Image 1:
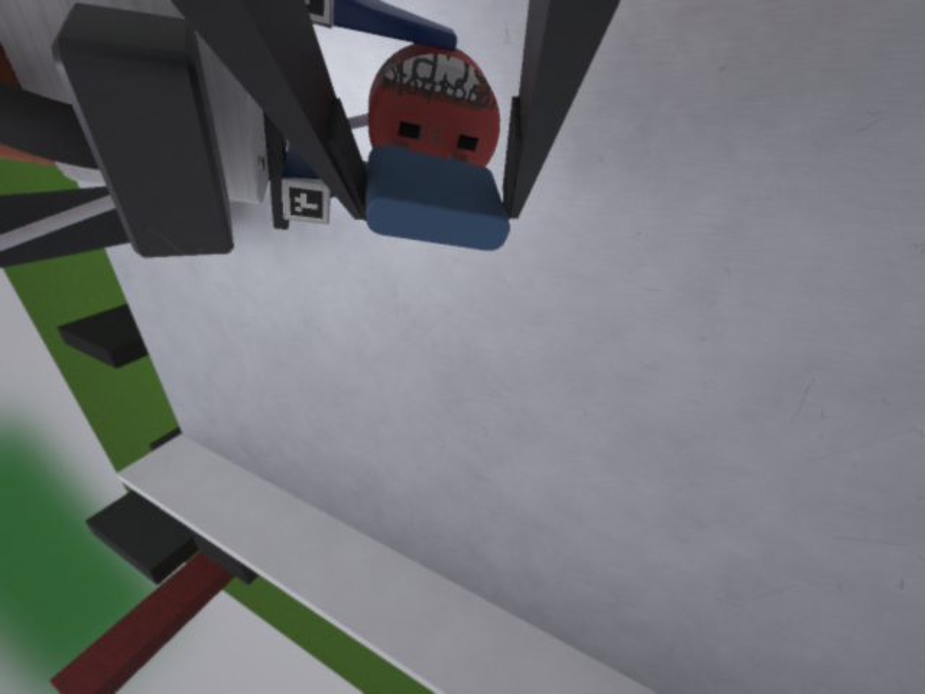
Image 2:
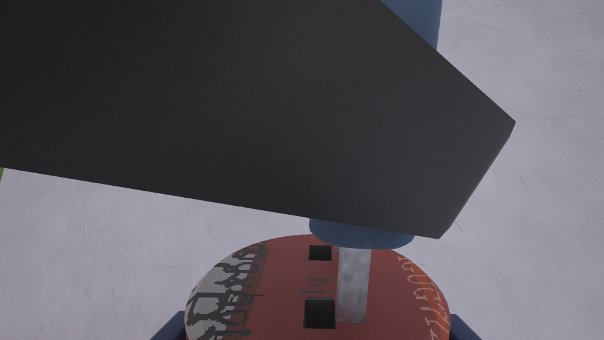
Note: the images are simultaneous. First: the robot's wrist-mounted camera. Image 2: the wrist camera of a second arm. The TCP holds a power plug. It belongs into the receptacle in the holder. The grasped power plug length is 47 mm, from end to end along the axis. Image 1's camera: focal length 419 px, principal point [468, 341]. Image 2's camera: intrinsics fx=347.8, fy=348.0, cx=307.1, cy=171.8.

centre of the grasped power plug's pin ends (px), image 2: [346, 275]
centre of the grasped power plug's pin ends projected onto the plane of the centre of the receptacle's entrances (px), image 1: [427, 148]
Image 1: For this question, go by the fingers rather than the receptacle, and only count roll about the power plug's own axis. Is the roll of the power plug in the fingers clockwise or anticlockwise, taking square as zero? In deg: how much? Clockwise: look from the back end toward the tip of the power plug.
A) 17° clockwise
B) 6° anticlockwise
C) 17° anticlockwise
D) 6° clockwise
A
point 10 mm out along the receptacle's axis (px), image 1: [442, 149]
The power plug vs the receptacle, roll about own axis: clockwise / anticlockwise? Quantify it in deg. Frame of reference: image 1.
clockwise, 1°
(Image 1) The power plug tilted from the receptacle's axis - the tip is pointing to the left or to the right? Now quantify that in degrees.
right, 1°
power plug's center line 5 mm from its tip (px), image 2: [347, 250]
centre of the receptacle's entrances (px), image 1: [439, 136]
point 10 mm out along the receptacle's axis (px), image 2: [320, 231]
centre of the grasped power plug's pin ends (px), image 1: [428, 151]
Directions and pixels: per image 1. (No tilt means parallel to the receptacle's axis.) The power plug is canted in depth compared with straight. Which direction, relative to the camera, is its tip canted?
Toward the camera
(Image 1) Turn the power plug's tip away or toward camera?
away
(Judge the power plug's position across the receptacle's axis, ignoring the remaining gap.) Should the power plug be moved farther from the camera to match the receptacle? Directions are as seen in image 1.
No
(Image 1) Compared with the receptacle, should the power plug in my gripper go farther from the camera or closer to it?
It should go closer to the camera.
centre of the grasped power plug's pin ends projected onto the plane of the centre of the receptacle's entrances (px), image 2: [345, 288]
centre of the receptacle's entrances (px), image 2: [320, 278]
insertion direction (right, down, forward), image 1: [-0.15, -0.75, 0.65]
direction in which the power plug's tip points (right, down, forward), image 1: [-0.14, -0.77, 0.62]
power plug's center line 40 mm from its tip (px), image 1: [439, 214]
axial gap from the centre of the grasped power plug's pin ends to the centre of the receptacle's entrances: 2.8 mm
